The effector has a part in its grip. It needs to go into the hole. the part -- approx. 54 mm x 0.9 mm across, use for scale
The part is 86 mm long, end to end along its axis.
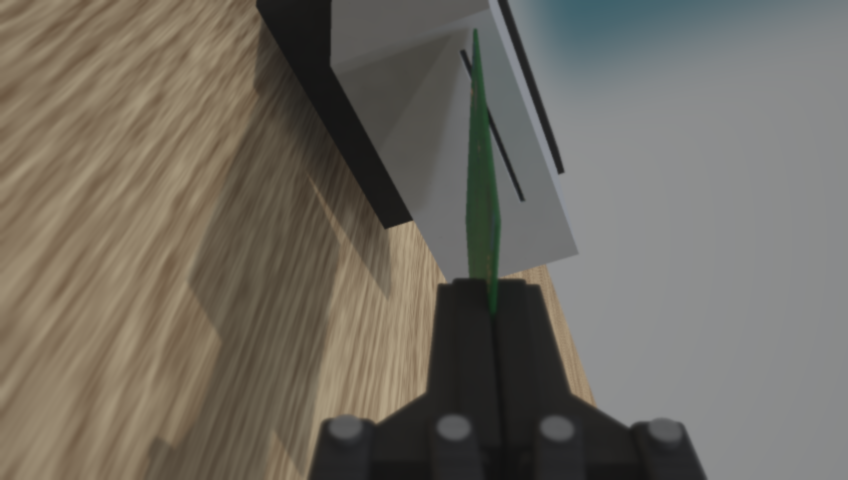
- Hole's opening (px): (494, 132)
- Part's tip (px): (470, 130)
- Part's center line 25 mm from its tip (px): (475, 179)
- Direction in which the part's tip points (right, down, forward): [0.01, -0.55, 0.83]
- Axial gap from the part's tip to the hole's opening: 6.8 mm
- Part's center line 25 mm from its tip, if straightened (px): (481, 196)
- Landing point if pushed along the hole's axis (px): (468, 114)

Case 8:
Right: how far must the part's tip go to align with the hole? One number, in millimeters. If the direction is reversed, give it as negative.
6.0

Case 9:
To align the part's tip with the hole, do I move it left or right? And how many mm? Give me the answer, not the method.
6.0 mm right

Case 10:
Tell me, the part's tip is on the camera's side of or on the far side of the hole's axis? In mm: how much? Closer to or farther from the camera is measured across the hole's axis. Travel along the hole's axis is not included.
7.3 mm to the camera's side

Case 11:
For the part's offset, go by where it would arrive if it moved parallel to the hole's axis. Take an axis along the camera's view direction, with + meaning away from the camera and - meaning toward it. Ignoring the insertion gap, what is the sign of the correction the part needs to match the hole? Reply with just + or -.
+

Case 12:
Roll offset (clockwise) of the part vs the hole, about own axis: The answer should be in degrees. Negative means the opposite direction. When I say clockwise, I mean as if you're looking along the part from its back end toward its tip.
21

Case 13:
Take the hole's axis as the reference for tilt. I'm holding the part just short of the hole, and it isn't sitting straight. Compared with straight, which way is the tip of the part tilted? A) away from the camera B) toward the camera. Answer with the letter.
A
